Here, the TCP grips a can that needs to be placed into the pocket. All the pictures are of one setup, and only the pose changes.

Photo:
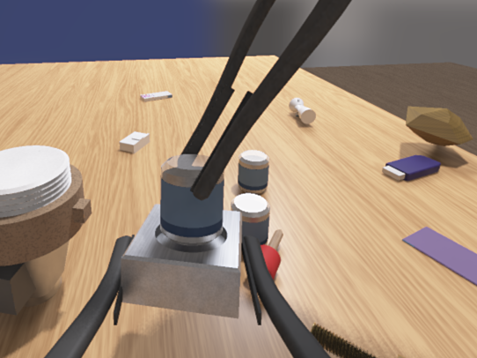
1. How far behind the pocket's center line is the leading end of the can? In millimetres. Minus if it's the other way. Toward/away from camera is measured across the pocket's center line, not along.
0.0

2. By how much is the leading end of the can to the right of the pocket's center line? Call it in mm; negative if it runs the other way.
0.0

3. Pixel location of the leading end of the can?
[191, 232]

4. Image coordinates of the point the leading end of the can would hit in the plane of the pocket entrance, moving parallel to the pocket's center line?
[191, 232]

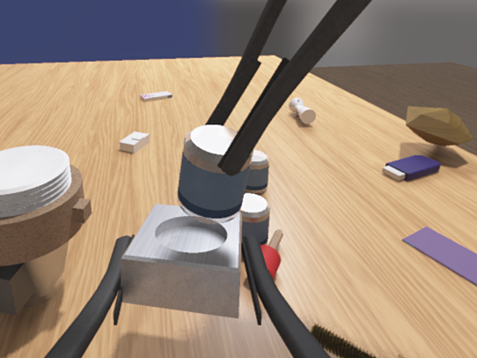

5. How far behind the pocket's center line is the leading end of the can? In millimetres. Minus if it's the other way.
-3.3

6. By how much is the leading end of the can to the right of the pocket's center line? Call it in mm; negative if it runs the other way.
5.9

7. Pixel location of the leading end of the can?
[208, 204]

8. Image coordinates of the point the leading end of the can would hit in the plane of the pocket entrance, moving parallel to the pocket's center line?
[207, 237]

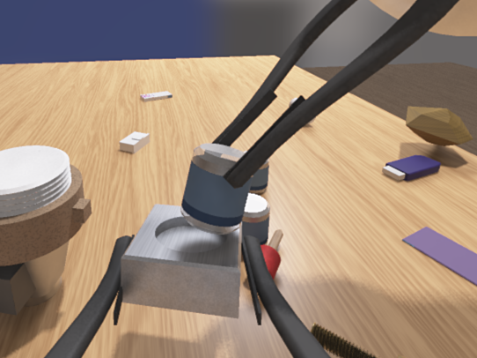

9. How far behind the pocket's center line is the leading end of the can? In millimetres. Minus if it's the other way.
1.5

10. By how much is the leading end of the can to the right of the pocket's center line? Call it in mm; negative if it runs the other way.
6.5

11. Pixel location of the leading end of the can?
[209, 220]

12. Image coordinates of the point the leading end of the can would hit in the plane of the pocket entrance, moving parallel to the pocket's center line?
[208, 231]

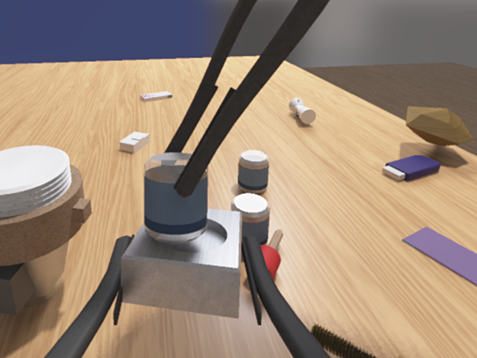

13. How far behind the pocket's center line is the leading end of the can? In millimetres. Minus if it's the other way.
-1.4

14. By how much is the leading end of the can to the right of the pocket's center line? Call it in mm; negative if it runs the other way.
-5.6

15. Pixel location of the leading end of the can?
[175, 231]

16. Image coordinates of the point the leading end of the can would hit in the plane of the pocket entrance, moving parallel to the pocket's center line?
[175, 234]

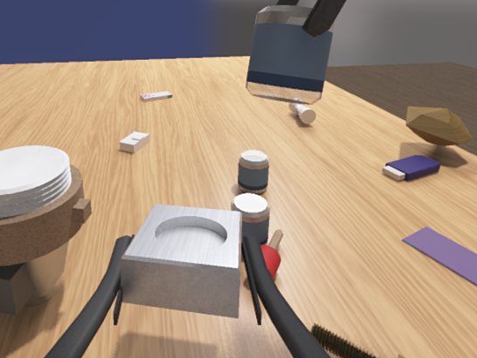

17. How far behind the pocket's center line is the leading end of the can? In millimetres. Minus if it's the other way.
-10.9

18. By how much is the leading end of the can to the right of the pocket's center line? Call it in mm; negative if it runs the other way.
27.9

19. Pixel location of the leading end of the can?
[281, 99]

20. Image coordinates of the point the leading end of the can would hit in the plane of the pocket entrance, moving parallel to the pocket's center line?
[272, 256]

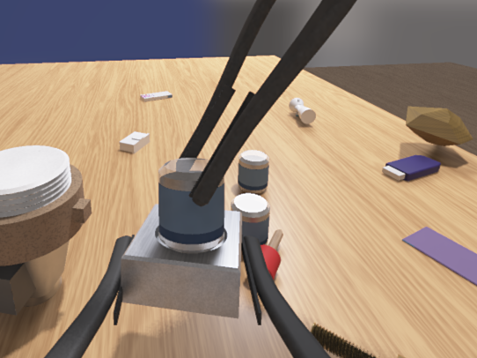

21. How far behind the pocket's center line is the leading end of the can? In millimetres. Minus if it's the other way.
-6.1

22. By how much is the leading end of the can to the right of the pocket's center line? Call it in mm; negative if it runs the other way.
0.2

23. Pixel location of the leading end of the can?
[191, 239]

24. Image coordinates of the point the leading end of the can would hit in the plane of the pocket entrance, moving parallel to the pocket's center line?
[191, 241]

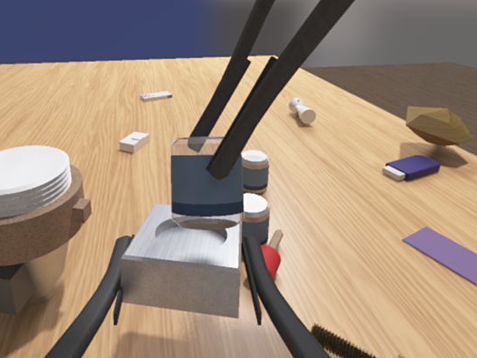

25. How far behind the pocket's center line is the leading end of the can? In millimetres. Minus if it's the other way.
-17.2

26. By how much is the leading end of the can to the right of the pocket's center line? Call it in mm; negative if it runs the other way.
5.5

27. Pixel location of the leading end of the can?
[207, 223]

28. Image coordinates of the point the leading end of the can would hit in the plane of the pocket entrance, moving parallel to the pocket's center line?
[206, 260]

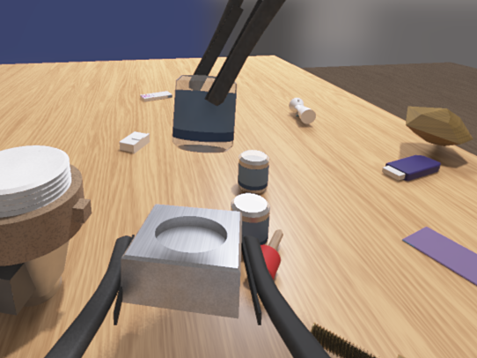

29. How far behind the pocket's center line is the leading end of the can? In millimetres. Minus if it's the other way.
5.5

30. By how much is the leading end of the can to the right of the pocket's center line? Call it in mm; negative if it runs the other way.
3.2

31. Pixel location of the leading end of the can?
[202, 148]

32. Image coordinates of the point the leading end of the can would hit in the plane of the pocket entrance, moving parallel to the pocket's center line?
[200, 225]
